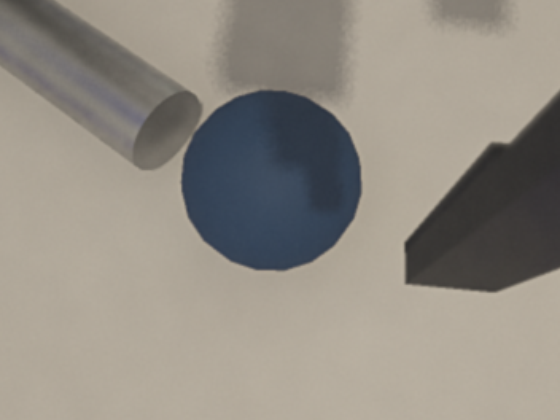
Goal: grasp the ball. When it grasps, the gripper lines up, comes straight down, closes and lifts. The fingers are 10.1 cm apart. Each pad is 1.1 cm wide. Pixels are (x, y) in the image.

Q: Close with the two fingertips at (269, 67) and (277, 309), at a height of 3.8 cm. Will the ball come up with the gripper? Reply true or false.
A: true
